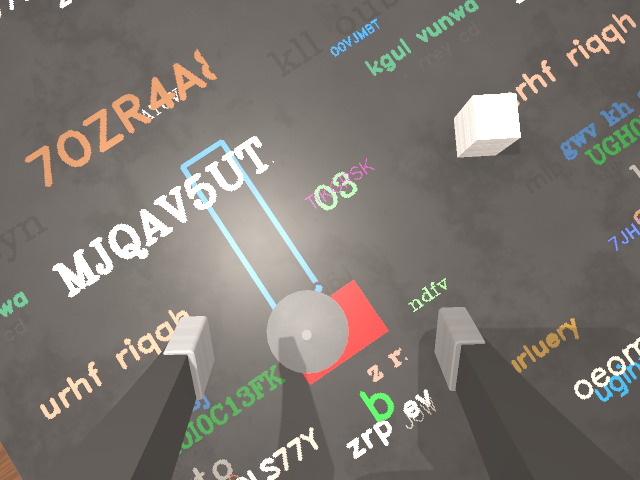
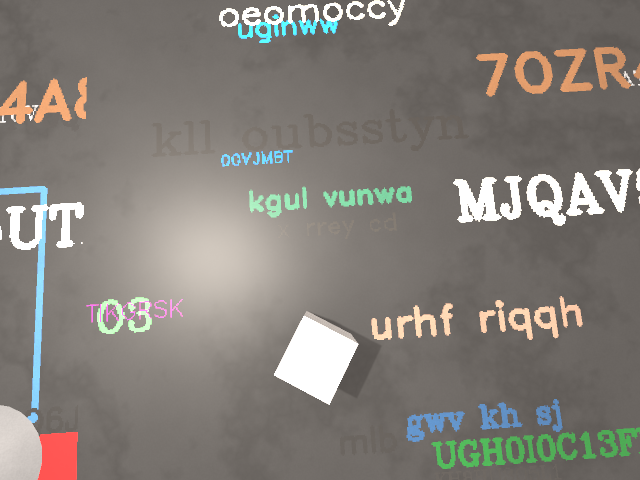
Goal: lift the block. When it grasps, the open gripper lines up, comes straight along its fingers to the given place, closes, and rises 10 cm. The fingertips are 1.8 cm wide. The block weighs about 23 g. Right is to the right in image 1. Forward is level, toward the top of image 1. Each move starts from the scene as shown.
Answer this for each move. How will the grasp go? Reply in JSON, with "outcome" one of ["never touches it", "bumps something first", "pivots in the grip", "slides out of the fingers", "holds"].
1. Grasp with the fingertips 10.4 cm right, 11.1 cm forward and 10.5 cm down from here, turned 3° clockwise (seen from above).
{"outcome": "holds"}
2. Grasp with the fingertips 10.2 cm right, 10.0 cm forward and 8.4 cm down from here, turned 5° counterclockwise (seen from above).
{"outcome": "never touches it"}
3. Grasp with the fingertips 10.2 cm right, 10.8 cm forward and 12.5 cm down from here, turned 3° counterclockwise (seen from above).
{"outcome": "bumps something first"}
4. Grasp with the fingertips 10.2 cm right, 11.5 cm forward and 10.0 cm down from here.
{"outcome": "holds"}
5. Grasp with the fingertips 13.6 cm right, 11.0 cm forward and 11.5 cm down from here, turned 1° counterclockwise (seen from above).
{"outcome": "bumps something first"}
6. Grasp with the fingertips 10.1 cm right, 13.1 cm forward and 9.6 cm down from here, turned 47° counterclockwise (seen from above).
{"outcome": "holds"}
